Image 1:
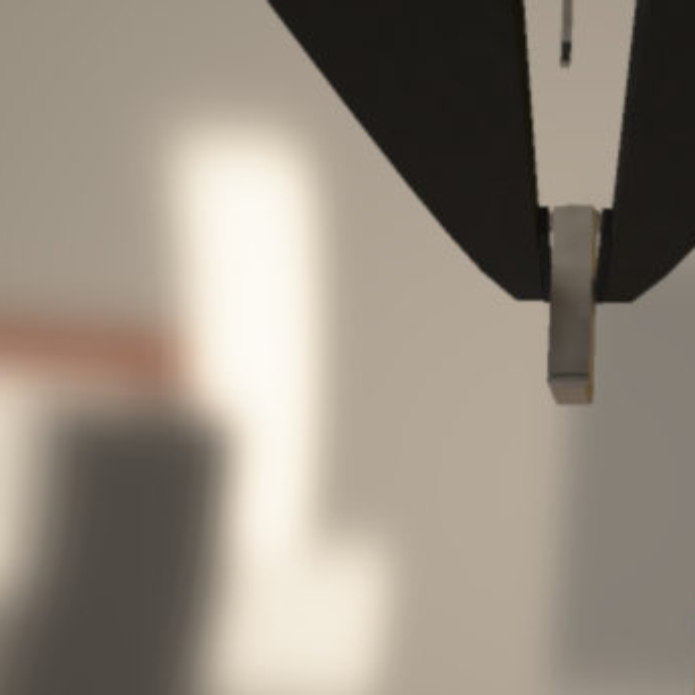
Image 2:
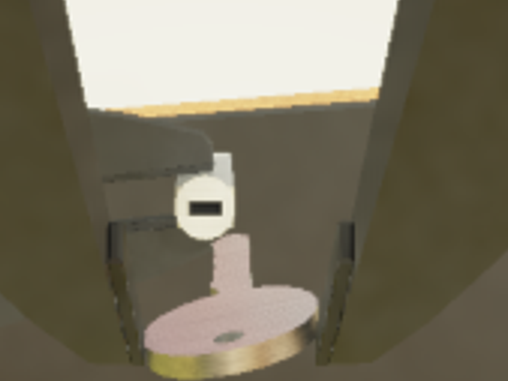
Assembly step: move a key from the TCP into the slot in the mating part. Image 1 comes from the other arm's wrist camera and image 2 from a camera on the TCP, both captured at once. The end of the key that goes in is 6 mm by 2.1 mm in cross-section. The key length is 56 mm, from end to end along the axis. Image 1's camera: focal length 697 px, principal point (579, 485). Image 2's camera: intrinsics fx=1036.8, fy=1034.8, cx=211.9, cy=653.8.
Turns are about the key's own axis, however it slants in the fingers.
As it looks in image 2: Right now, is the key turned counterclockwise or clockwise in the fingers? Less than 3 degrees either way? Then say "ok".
Counterclockwise
